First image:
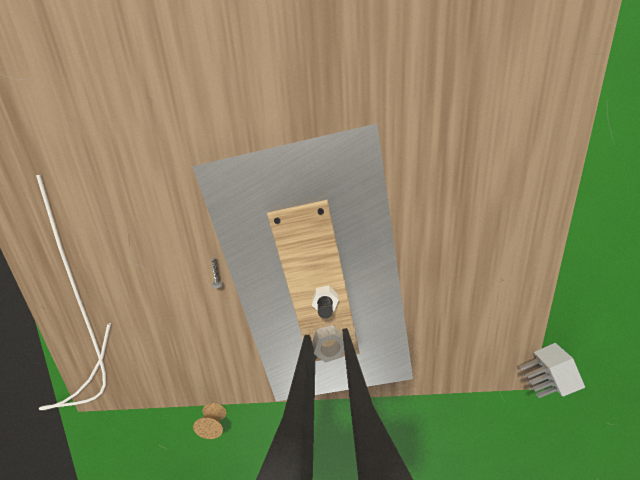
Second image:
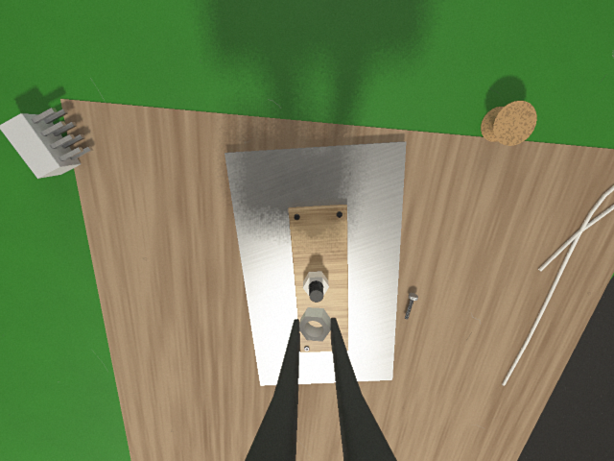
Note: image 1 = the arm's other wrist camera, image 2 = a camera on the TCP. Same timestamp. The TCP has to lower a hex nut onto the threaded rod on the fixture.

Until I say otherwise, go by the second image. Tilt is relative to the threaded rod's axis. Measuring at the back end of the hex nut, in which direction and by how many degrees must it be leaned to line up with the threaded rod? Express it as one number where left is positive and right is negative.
-10.4°
